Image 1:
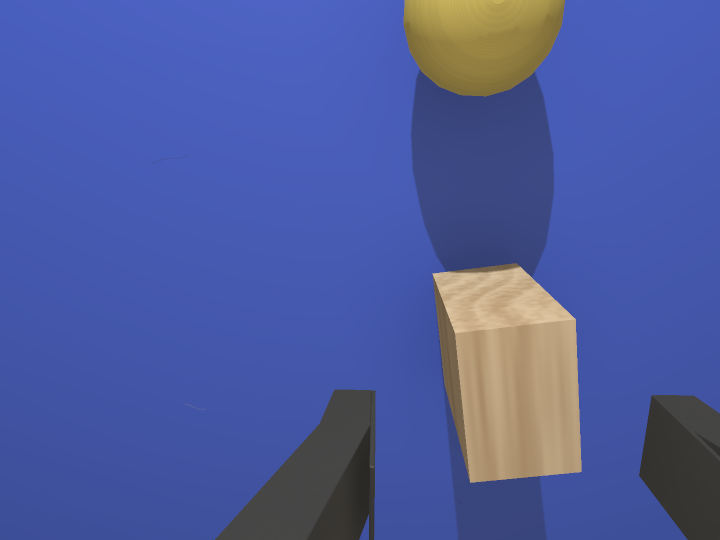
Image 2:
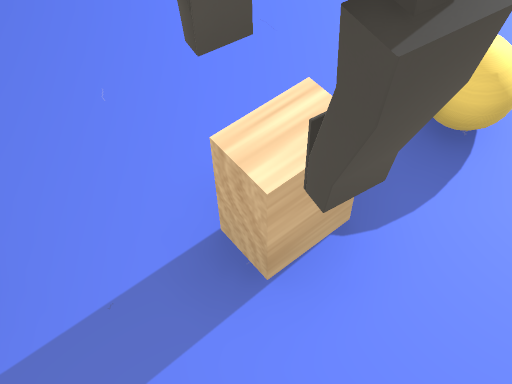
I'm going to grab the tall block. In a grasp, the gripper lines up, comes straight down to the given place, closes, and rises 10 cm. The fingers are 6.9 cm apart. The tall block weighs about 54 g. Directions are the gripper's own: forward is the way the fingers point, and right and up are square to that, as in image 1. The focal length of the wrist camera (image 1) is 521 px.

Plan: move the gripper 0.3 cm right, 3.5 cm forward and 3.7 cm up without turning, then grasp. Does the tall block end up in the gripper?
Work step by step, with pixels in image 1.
Open fingertips: (387, 259) and (615, 261)
Their height above the table: 3.7 cm
Way in: clear.
The fingers overlap it by 2.4 cm from their tips.
They meet a corner or a slope.
That's too steep for friction to hold.
Answer: No.
